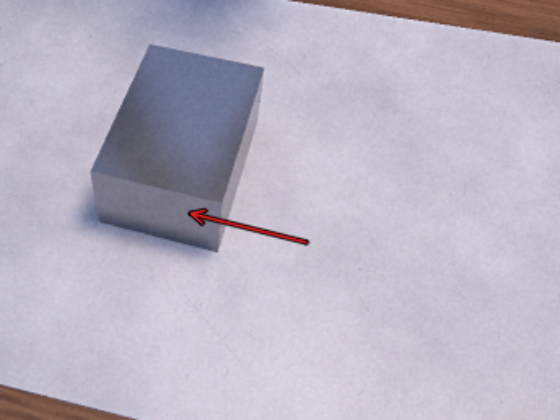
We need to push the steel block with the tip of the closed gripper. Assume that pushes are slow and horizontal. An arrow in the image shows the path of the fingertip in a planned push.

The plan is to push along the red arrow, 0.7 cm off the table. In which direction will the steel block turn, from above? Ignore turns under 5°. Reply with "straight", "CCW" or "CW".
CW
